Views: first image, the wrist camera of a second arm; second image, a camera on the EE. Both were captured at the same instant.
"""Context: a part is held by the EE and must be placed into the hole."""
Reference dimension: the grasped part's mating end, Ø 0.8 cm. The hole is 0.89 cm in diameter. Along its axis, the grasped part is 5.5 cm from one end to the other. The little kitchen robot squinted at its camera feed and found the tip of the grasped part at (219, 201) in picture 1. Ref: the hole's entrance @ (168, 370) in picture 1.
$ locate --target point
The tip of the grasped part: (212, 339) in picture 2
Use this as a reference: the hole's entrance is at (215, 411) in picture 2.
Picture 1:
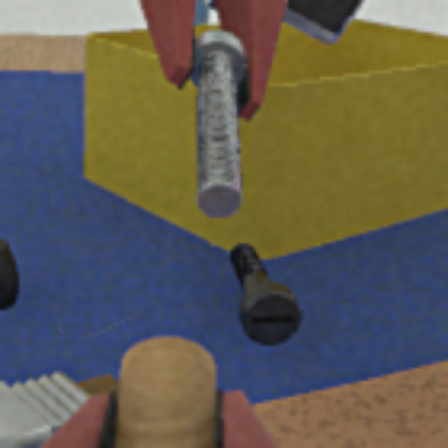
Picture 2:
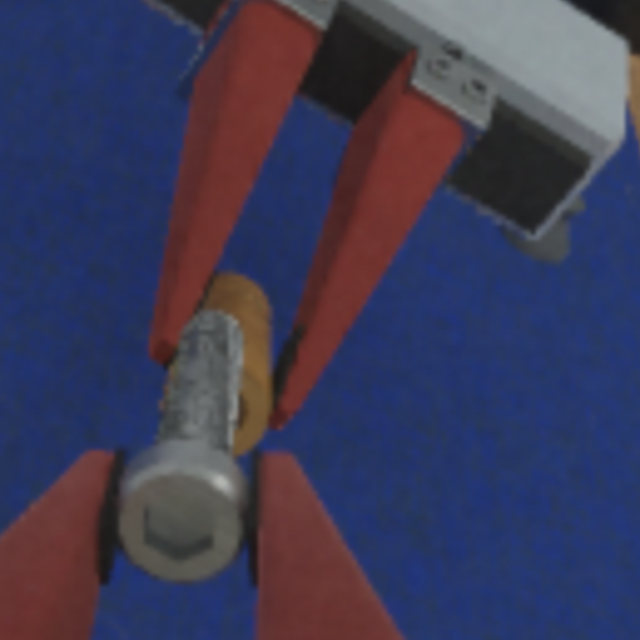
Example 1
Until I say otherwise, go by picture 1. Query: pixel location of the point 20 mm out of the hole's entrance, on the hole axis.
(170, 289)
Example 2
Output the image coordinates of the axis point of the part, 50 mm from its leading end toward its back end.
(216, 64)
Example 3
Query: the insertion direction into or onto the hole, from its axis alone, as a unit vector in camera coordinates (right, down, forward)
[0.04, 0.41, -0.91]
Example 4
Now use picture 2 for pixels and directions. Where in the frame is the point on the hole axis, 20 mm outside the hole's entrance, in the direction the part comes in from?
(209, 465)
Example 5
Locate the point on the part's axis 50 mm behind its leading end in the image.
(183, 507)
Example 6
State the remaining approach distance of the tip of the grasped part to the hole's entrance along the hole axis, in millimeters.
24 mm
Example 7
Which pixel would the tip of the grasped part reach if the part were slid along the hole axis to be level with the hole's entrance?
(219, 285)
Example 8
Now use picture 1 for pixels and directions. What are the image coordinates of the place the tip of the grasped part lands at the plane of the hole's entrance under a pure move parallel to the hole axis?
(223, 294)
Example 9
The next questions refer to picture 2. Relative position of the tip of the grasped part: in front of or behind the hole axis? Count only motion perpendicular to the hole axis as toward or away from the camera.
in front
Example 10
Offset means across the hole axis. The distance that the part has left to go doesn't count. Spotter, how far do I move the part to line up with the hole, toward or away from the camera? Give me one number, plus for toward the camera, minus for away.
-19 mm
